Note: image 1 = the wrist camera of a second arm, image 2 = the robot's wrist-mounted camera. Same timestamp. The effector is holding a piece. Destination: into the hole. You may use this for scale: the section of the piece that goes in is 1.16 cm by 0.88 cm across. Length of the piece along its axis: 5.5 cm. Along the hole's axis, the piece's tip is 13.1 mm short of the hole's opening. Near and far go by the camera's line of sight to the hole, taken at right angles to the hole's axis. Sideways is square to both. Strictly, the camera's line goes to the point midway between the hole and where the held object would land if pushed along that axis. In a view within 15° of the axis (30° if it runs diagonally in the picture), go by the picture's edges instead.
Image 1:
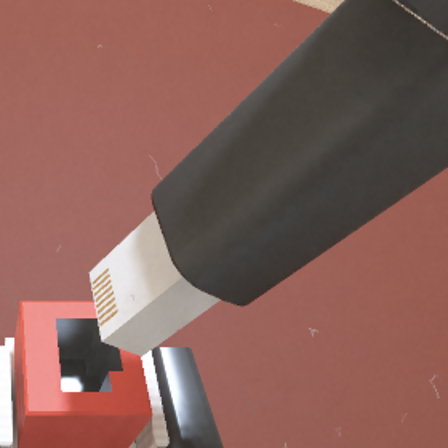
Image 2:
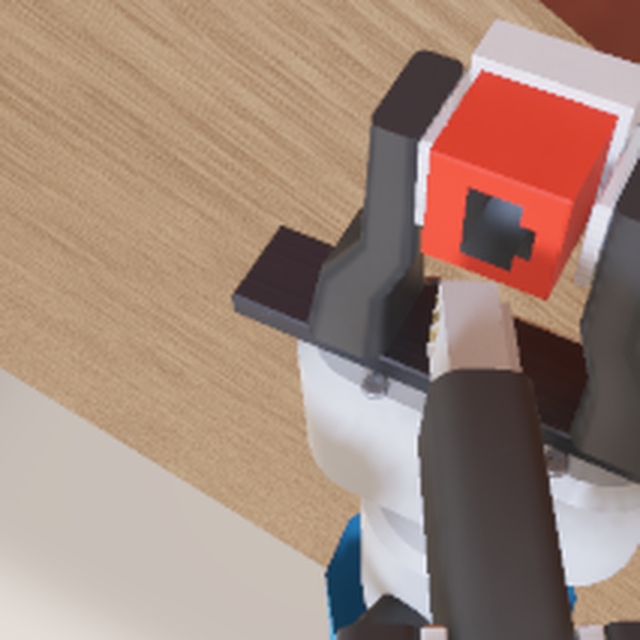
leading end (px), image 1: (113, 313)
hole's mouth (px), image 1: (82, 353)
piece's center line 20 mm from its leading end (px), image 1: (227, 218)
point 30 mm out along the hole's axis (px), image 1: (127, 231)
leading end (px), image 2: (461, 314)
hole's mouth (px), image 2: (489, 230)
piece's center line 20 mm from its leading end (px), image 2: (477, 449)
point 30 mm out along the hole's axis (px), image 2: (384, 412)
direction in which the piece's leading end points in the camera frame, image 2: [-0.02, -0.81, 0.59]
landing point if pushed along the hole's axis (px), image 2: (503, 239)
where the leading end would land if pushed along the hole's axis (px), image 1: (95, 356)
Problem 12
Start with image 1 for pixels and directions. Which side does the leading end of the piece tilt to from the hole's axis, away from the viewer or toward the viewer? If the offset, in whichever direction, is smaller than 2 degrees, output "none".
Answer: toward
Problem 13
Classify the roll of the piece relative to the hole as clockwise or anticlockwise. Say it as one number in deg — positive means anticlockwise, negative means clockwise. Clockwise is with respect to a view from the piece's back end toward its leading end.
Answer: -2.5
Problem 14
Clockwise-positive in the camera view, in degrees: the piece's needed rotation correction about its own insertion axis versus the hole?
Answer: -2.5°
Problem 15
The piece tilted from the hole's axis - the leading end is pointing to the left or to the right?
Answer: left
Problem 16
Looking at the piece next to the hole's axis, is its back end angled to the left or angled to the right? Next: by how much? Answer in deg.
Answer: 22.4 degrees right
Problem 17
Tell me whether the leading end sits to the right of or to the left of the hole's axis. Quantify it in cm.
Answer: 0.20 cm right
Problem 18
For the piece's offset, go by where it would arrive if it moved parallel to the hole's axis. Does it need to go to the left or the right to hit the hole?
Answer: left
